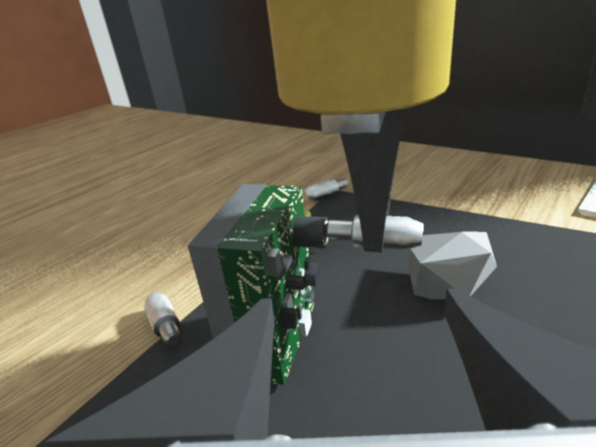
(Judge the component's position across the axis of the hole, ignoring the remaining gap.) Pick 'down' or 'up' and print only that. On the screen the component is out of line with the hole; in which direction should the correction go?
down
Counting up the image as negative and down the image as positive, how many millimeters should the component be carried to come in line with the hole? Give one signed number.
+1.9 mm
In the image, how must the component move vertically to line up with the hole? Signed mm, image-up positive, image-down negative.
-1.9 mm
